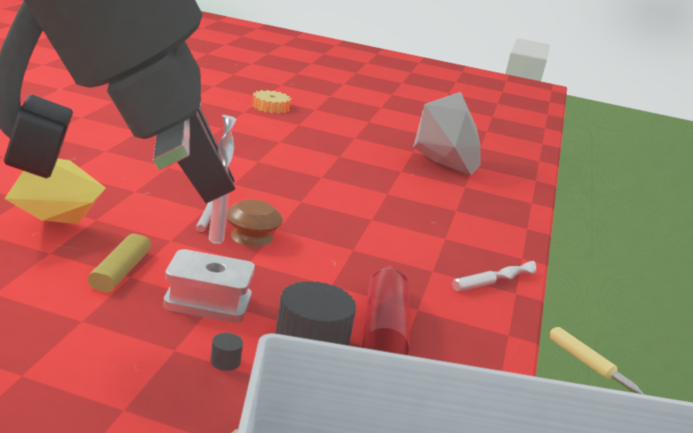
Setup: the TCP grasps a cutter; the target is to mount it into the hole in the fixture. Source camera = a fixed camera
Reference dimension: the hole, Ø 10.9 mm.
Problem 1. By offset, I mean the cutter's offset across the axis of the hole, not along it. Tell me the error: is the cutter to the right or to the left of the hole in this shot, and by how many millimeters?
To the left, 1.1 millimeters
